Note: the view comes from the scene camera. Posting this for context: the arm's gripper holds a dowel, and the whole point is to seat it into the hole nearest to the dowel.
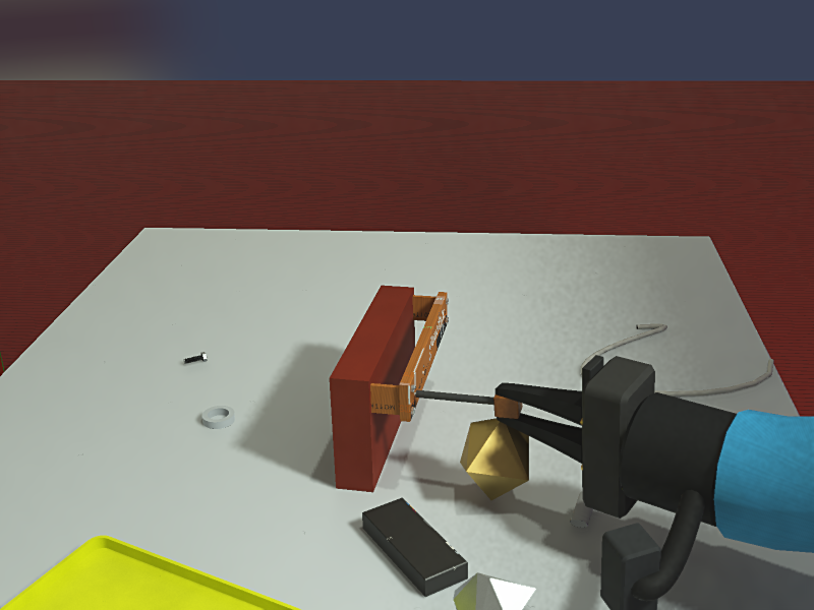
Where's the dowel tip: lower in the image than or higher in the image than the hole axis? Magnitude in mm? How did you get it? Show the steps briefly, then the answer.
Leading end at (416, 393), hole at (415, 390)
Gap along the axis ≈ 1.5 mm
Pushed straight in, it lands at (414, 393)
Its miss has a component of 2.9 px down in the image
Scale that way ≈ 1.45 px/mm
Offset = 2.9 / 1.45 = 2.0 mm
Answer: 2.0 mm lower

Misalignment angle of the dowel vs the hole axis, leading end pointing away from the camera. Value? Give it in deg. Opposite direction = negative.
7

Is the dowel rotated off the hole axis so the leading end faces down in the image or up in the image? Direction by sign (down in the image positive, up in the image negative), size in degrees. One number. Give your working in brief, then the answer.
Leading end at (416, 393)
50 mm back along its center line: (487, 400)
If it were straight, that would be at (488, 399)
The difference has a component of 0.6 px down in the image
At about 1.48 px/mm, that's 0.6 / 1.48 = 0.4 mm
Its tail end leans asin(0.4 / 50) = 0° that way
Answer: 0
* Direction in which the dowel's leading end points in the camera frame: [-0.95, -0.06, 0.30]
